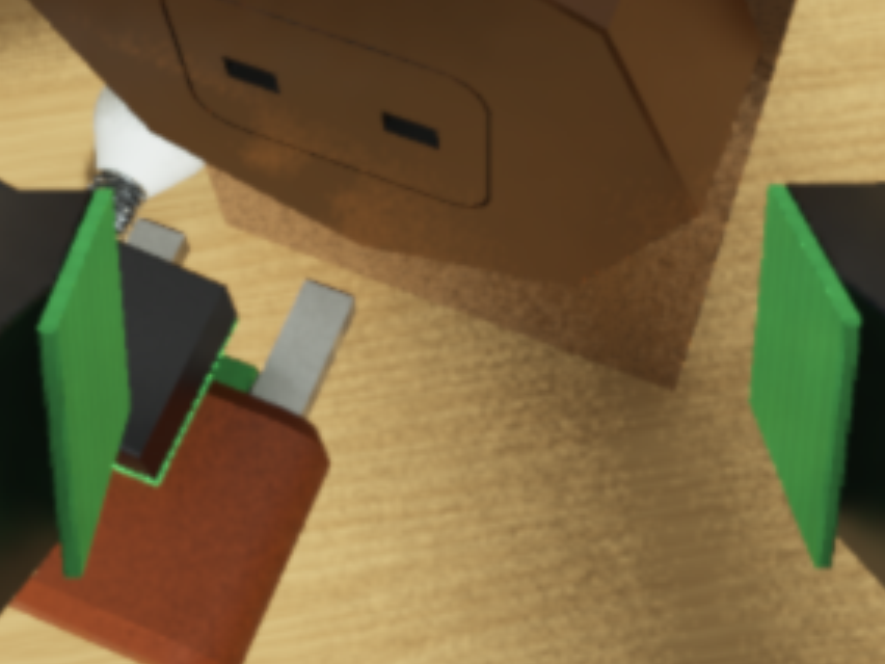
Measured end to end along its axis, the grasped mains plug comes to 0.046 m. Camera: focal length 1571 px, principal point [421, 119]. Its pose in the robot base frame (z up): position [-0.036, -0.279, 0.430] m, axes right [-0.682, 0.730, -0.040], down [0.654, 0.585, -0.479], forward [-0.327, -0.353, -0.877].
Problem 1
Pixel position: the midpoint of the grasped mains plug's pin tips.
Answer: [248, 260]
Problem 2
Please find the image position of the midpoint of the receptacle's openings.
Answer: [329, 102]
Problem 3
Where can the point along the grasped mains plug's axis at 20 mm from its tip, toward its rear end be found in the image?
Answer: [173, 411]
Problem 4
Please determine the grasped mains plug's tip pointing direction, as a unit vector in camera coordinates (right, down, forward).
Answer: [0.38, -0.82, 0.43]
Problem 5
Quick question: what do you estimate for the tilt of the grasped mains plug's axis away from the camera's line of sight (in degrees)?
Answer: 72
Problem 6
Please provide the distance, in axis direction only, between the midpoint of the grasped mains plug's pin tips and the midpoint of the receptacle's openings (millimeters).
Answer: 24
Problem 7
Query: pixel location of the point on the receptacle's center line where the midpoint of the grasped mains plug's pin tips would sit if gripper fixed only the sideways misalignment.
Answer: [249, 262]
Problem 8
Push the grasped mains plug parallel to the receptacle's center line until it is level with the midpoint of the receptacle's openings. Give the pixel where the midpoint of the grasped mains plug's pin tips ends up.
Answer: [329, 99]
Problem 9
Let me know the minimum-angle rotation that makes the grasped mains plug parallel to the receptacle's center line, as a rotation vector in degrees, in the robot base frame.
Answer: [0, 0, 0]
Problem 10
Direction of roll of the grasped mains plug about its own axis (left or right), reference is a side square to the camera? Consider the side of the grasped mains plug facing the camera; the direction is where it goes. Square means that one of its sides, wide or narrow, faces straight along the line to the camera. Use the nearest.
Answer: Left
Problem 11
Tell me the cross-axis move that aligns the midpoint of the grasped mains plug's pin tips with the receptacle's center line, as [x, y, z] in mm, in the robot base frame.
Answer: [0.0, 0.0, -0.6]
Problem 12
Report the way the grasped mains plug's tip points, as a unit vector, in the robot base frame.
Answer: [-0.93, -0.35, 0.00]
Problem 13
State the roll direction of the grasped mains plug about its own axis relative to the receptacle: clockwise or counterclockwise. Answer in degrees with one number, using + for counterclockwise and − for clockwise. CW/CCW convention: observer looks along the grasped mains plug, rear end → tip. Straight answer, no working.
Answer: 0
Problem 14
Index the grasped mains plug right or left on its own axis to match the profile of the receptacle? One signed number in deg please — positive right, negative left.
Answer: 0
